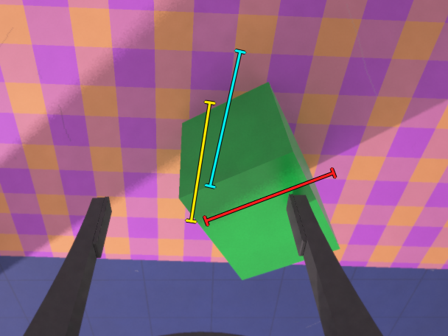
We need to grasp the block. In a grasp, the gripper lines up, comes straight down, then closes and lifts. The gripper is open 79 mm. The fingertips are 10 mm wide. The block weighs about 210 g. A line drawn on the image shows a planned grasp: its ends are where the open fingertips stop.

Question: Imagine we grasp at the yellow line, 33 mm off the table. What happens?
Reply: It slips out as the fingers close.
